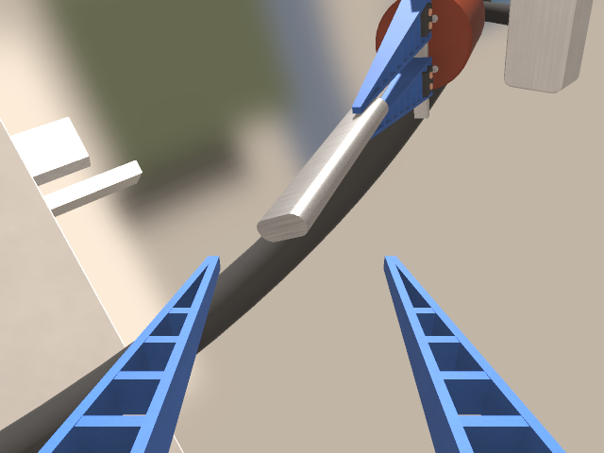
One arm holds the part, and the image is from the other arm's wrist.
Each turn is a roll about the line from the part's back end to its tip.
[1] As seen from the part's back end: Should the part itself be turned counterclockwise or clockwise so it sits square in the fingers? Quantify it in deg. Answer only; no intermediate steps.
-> 21° counterclockwise
